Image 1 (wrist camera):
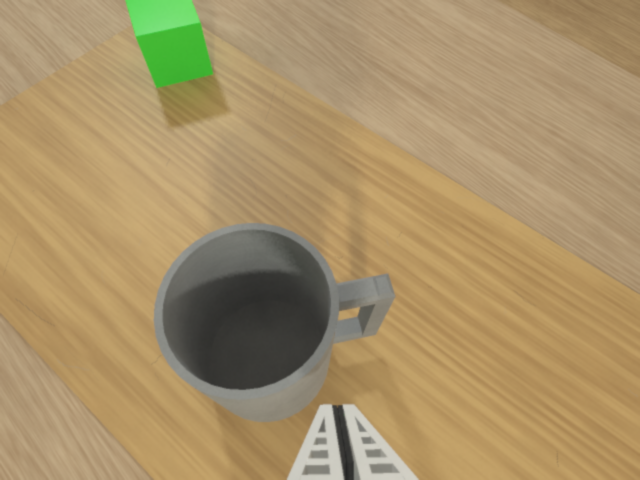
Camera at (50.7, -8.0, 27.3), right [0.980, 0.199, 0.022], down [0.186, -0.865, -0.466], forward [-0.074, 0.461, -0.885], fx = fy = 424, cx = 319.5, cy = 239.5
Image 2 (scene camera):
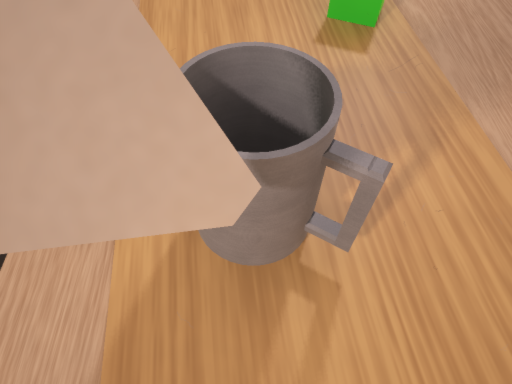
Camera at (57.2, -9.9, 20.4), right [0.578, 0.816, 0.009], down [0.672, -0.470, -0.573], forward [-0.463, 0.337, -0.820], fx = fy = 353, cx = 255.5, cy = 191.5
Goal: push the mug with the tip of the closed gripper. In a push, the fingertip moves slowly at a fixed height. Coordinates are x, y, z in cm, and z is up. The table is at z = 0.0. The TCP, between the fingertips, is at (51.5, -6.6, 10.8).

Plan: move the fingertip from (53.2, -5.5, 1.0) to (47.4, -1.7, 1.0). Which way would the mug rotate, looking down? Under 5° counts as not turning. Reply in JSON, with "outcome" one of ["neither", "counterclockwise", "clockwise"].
{"outcome": "counterclockwise"}
